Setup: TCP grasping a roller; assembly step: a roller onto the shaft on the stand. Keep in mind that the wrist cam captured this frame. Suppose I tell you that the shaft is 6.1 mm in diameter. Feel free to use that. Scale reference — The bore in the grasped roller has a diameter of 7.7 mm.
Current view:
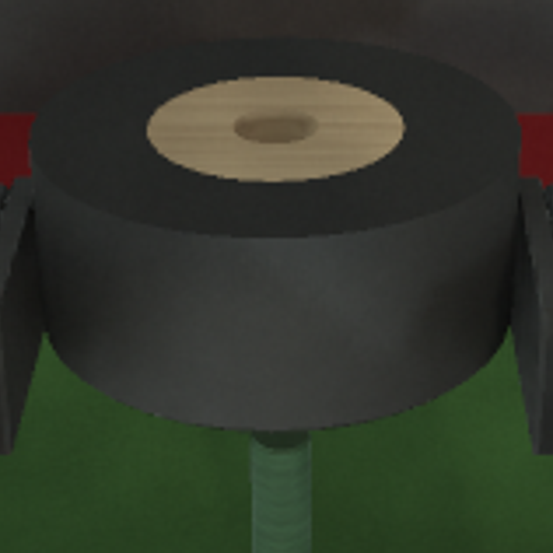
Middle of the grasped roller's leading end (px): (278, 309)
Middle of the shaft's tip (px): (280, 434)
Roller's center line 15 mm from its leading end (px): (276, 164)
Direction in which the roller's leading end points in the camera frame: [0.00, 0.88, 0.48]
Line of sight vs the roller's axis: 60 degrees
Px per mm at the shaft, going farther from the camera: 5.6
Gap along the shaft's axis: 1.49 cm
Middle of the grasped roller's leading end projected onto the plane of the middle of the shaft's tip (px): (280, 442)
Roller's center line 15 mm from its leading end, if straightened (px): (276, 164)
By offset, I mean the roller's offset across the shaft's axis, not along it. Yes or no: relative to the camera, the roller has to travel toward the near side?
No
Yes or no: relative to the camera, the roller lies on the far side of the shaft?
No
